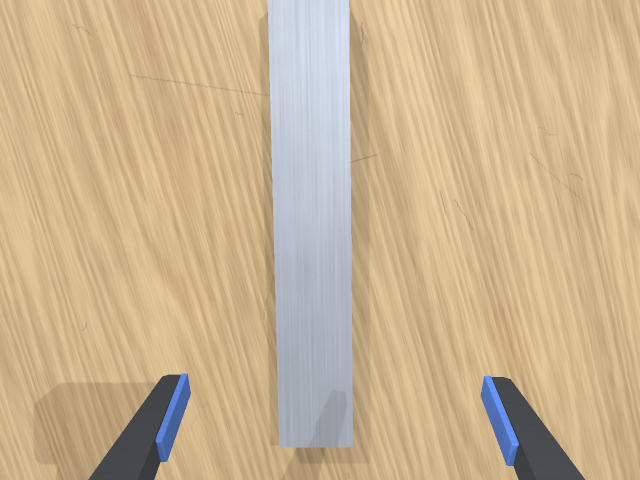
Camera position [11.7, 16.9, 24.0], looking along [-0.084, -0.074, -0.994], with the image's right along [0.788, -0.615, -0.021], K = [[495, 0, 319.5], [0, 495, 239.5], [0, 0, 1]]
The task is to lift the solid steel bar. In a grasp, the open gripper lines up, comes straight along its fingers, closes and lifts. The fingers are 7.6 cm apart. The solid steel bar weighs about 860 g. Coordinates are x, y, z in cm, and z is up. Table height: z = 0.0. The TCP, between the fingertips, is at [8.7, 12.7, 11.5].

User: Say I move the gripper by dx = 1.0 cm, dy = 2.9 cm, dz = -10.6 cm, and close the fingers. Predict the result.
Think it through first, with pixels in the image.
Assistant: Open fingertips: [231, 232] and [393, 232]
Their height above the table: 0.9 cm
Way in: clear.
The fingers overlap it by 0.8 cm from their tips.
Width at the pads: 3.4 cm
Once gripped, the pads press on it head-on.
Weight: about 860 g
Center of mass: [312, 231]
The pads can hold that.
Answer: It's held firmly, and lifts cleanly.
